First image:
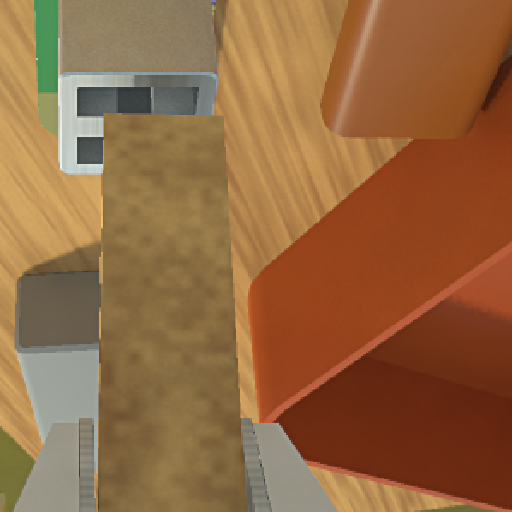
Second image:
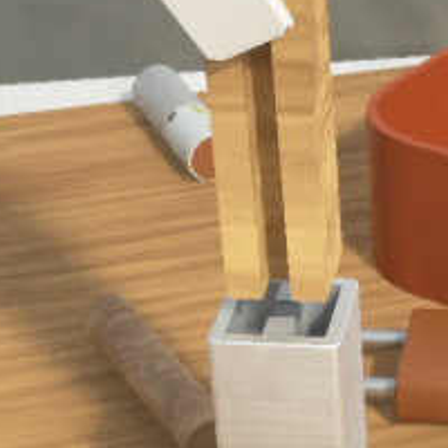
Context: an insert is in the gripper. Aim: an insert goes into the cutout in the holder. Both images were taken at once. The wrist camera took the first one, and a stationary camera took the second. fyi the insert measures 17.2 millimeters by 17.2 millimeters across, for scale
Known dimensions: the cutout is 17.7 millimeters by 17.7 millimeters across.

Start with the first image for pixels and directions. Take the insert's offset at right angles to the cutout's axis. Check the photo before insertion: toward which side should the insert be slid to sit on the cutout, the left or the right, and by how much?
The left, 3.5 mm
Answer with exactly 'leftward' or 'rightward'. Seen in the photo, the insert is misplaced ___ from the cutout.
rightward
